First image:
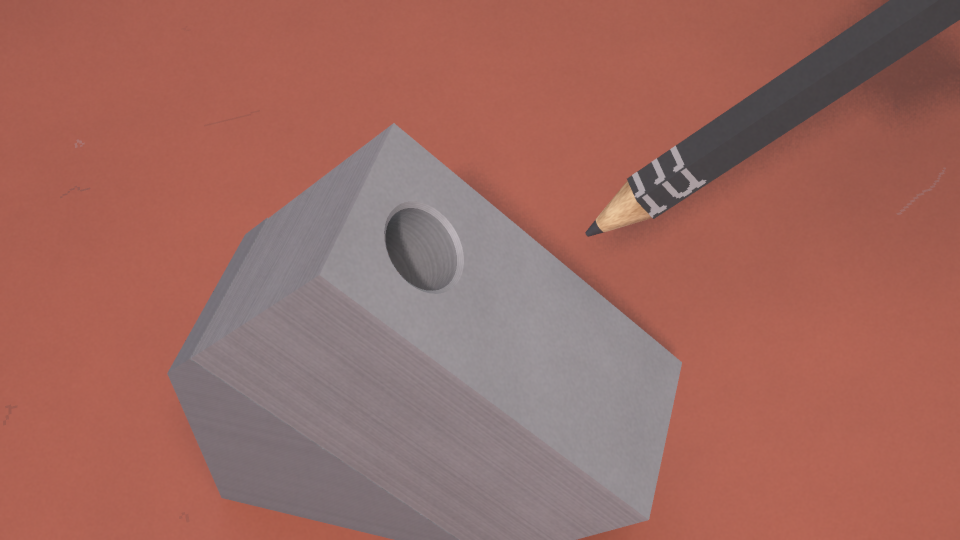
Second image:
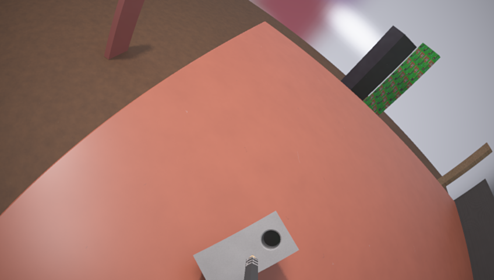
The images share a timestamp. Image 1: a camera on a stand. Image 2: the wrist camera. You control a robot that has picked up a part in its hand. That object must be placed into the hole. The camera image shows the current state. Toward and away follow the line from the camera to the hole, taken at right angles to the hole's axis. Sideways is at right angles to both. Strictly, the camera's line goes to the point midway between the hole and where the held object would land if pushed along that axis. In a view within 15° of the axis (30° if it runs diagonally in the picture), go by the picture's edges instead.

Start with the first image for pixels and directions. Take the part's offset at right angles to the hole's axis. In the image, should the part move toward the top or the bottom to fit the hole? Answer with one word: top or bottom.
top
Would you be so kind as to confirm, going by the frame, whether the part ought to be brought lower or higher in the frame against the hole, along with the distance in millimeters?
Higher, 11.9 mm
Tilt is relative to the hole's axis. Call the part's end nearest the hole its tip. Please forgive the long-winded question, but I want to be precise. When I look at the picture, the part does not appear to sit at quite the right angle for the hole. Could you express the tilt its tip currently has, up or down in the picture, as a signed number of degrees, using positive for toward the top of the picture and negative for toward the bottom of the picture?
-5°
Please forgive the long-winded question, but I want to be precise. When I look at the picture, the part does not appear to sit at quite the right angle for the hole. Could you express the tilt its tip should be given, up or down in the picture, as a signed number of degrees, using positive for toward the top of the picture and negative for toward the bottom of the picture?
+5°
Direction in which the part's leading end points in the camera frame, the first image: [-0.74, 0.51, 0.43]
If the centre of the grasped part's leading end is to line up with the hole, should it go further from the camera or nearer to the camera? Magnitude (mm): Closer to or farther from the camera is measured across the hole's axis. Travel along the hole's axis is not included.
Nearer, 10.0 mm
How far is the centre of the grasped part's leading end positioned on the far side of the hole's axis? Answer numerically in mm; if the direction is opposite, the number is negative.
10.0
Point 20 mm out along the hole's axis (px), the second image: (269, 241)
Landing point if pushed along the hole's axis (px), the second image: (255, 251)
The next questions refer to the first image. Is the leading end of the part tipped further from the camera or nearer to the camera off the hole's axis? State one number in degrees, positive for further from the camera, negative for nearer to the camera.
-18
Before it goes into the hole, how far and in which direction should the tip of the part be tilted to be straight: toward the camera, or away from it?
18° away from the camera
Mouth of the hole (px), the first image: (425, 247)
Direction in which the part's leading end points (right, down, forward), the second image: [0.05, 0.02, 1.00]
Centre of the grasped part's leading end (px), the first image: (586, 234)
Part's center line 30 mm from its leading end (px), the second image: (251, 275)
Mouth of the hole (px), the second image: (270, 239)
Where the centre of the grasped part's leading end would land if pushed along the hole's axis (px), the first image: (492, 285)
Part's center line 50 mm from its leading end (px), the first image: (850, 59)
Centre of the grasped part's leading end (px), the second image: (252, 255)
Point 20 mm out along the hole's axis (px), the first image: (497, 202)
